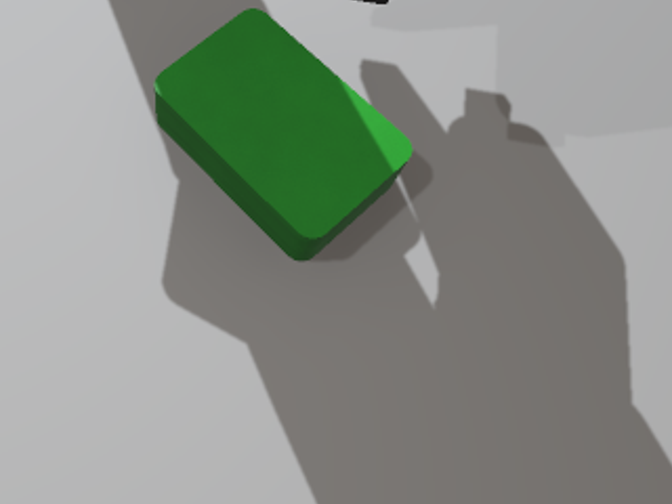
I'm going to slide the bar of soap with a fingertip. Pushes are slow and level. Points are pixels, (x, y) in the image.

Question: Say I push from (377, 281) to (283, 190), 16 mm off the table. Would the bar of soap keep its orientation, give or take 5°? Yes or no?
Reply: No
